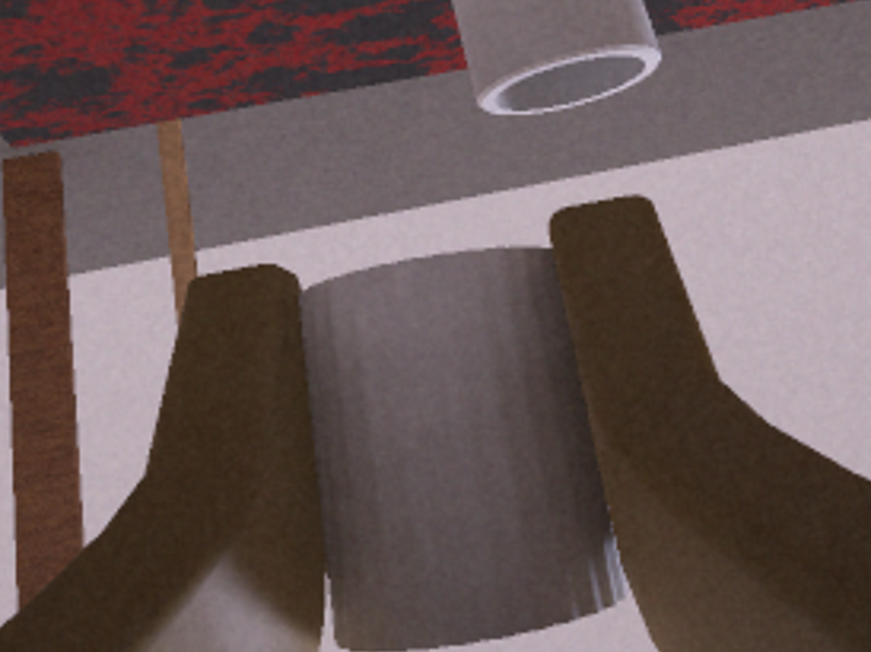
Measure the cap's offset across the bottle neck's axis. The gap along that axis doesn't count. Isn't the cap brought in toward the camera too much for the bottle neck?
No

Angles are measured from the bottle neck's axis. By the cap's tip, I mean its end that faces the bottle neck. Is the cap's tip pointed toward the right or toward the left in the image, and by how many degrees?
Toward the right, 2.8°

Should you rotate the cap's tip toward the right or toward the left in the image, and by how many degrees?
Toward the left, 2.8°

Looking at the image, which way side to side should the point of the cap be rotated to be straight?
Left

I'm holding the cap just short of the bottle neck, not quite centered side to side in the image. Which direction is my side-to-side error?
Leftward.

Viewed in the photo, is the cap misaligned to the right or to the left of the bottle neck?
Left
